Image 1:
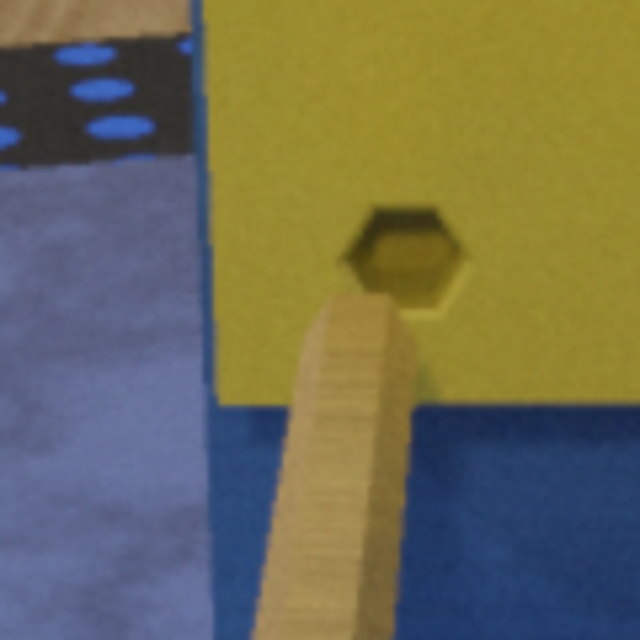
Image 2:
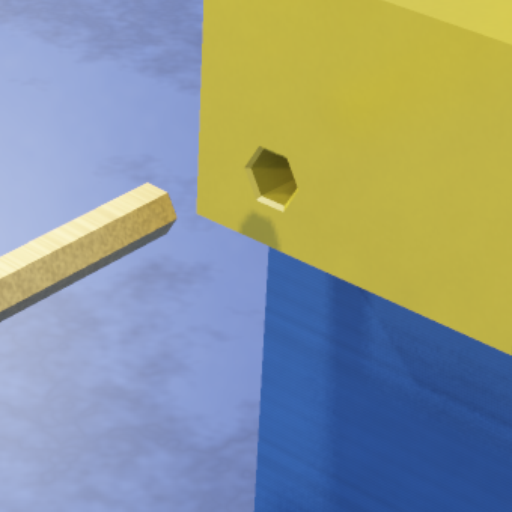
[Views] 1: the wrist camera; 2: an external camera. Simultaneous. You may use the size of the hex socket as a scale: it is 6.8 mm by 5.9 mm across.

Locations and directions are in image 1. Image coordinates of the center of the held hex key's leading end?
(360, 337)

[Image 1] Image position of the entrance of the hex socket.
(405, 263)

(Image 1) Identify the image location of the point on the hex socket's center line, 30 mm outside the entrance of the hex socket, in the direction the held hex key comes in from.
(394, 476)

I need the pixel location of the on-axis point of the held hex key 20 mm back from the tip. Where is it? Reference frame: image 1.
(339, 508)

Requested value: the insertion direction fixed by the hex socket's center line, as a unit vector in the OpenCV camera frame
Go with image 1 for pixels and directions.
[0.02, -0.32, 0.95]

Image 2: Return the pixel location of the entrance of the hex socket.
(271, 178)

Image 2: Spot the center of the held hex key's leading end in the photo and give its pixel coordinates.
(159, 207)

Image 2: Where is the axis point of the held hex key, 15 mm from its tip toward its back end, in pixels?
(57, 259)

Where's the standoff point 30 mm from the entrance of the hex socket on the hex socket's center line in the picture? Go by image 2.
(82, 274)

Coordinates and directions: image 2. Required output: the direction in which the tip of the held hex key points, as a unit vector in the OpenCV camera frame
[0.70, -0.39, 0.60]

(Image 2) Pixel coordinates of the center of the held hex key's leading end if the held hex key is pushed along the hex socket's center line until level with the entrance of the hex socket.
(258, 158)

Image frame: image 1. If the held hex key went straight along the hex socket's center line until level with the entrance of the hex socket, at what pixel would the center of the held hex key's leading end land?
(369, 232)

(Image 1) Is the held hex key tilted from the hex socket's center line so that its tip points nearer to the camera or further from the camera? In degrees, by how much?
2 deg nearer

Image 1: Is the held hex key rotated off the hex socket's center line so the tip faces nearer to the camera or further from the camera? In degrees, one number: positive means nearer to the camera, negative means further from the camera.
2

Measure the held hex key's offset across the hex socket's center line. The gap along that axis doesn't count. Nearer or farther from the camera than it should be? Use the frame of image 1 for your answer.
nearer

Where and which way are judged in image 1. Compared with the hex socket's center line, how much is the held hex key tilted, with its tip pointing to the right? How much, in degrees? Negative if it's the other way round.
1

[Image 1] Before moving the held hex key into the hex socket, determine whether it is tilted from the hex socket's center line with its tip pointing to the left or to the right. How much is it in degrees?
1 deg right

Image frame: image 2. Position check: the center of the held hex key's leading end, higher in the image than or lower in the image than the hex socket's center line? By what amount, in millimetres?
3 mm higher

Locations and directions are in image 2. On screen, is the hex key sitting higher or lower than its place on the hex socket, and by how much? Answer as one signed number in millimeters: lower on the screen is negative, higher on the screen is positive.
+3 mm
